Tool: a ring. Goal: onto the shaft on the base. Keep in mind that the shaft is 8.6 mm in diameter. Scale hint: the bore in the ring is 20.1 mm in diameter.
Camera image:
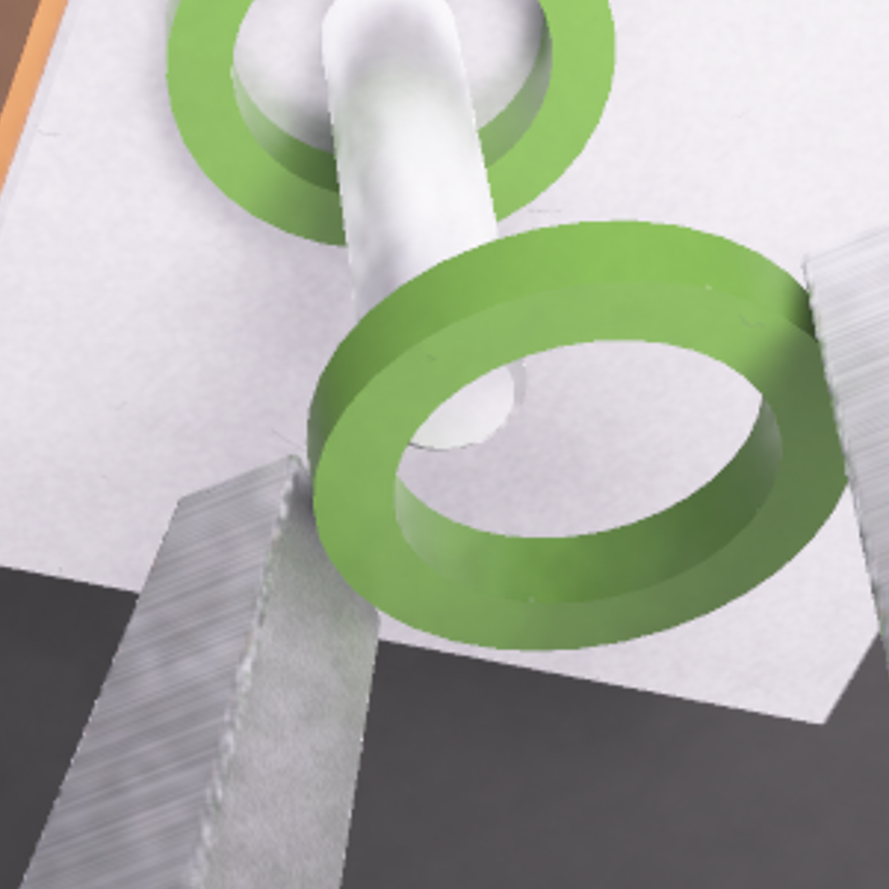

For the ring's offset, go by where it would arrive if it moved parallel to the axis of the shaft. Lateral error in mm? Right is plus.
6.4 mm
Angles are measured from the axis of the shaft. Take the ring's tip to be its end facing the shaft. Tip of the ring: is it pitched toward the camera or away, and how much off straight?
Toward, 8°
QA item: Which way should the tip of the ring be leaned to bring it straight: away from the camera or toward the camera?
The tip should be leaned 8° away from the camera.
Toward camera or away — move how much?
1.0 mm toward the camera.
